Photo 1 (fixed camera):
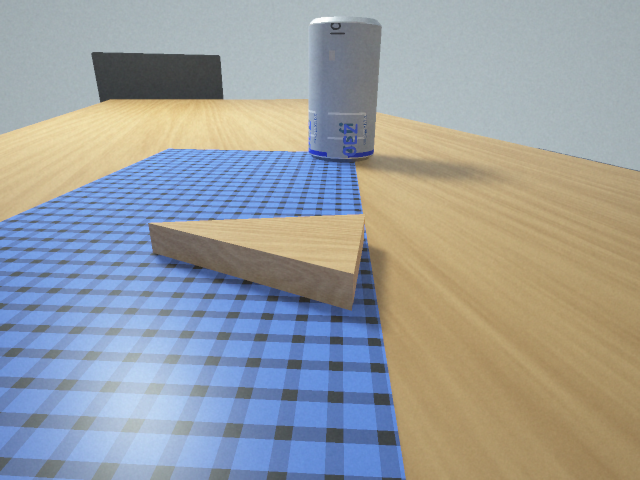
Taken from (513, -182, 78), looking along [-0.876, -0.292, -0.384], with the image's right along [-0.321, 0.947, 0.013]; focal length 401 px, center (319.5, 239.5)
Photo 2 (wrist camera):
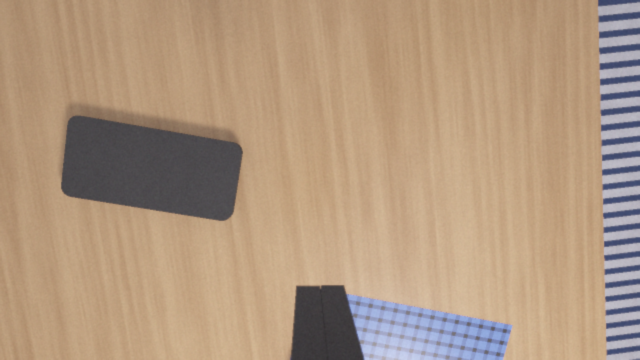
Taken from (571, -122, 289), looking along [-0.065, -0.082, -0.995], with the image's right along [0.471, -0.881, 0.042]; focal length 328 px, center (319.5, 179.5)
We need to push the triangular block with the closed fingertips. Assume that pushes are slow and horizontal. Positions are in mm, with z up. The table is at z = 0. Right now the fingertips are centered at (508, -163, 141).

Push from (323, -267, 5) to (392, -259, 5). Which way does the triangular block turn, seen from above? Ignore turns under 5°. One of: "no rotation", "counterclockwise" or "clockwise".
counterclockwise
